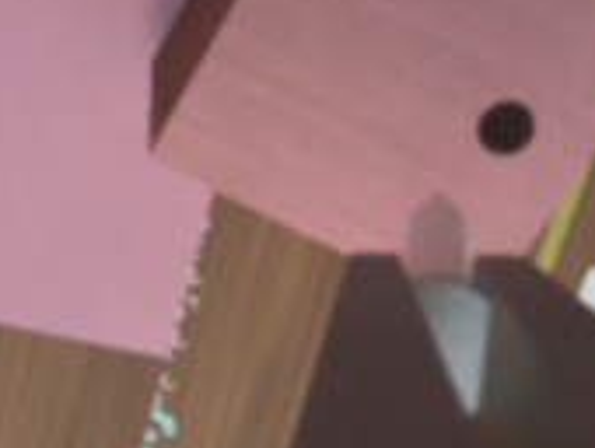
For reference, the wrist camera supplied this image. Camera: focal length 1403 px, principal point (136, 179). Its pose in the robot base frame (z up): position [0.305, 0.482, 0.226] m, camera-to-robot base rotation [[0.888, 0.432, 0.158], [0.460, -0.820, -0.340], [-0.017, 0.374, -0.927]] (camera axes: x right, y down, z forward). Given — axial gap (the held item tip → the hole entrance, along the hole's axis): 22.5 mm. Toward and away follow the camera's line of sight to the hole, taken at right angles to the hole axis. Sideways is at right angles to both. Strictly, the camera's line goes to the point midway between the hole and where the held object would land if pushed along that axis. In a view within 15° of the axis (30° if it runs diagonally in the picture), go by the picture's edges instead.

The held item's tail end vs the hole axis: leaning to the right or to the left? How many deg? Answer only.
9.5° left

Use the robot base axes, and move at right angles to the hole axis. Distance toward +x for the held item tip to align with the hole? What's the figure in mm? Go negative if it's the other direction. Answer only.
11
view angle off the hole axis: 24.0°
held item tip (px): (438, 195)

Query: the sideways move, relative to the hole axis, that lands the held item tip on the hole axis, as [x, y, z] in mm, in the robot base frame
[11.1, 4.7, 0.0]
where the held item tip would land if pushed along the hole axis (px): (402, 120)

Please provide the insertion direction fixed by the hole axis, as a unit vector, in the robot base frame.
[0.00, 0.00, -1.00]

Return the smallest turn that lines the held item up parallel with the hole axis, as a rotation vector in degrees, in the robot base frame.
[-5, 10, 0]

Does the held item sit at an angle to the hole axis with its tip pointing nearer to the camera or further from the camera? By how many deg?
6.2° further
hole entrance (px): (506, 128)

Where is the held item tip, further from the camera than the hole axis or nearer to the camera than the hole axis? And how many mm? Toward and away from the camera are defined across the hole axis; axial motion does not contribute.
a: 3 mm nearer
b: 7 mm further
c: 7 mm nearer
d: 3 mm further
c
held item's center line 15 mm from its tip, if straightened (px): (468, 258)
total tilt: 11.4°
